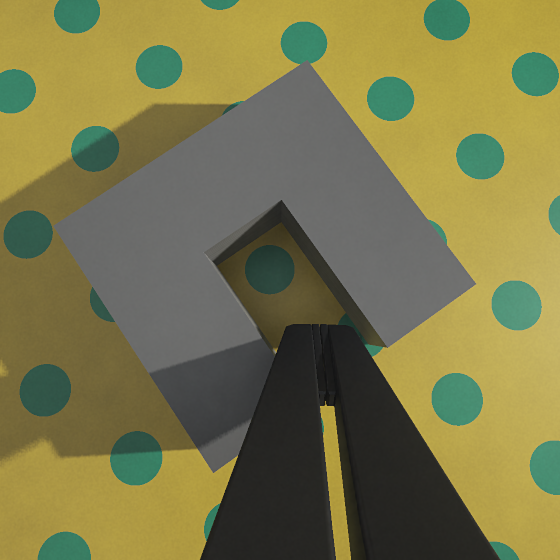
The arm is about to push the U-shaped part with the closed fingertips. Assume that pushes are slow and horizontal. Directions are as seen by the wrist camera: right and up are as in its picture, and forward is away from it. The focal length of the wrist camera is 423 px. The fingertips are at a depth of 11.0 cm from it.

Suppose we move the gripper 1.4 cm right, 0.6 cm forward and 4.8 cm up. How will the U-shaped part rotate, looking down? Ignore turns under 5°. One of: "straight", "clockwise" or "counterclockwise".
counterclockwise

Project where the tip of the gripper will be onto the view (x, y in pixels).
(368, 150)

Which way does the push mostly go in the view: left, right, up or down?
up

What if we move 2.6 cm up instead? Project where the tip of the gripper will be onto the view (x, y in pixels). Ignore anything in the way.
(319, 228)
